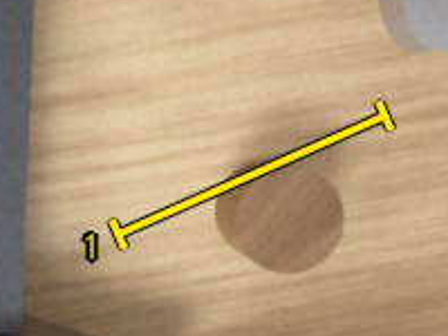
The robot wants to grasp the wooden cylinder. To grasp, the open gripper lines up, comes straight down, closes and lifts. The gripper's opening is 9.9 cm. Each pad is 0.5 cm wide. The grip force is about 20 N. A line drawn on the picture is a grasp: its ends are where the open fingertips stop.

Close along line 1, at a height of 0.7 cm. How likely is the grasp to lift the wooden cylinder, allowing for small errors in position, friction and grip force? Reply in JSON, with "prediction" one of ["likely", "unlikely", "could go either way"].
{"prediction": "unlikely"}
